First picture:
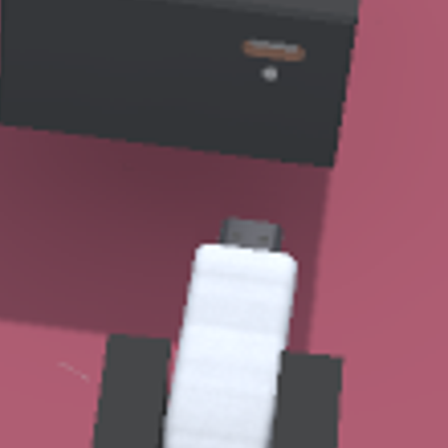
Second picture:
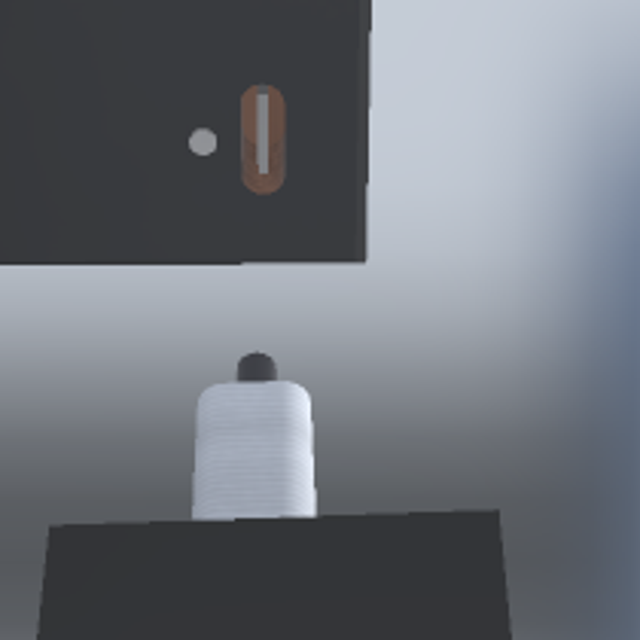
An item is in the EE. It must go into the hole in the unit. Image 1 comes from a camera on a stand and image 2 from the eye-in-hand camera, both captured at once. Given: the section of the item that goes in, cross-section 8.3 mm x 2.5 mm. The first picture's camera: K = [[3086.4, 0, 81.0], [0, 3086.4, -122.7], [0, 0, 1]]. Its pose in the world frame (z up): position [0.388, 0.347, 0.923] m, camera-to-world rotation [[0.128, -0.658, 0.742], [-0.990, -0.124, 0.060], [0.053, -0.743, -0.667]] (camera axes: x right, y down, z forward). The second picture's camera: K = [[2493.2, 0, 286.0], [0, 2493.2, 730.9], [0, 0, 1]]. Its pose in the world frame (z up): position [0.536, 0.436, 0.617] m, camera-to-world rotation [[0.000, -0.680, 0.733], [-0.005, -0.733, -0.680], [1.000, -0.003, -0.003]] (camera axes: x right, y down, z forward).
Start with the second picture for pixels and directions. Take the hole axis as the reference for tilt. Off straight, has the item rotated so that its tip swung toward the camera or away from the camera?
Away from the camera

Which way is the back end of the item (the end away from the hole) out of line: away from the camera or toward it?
Toward it

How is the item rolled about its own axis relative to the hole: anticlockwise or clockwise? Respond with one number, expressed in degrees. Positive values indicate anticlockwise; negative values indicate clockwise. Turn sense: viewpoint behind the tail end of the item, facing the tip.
2
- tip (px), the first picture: (252,225)
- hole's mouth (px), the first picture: (273,50)
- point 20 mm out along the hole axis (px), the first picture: (261,152)
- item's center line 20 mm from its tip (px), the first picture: (233,339)
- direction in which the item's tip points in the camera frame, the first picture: [0.16, -0.65, 0.74]
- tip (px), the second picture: (259,406)
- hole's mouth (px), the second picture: (262,140)
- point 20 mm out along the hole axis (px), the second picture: (260,289)
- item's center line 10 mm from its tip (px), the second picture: (258,497)
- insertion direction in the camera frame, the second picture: [0.00, -0.68, 0.73]
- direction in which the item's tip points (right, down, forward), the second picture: [0.00, -0.65, 0.76]
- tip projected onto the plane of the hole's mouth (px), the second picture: (262,140)
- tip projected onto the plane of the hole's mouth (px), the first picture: (273,50)
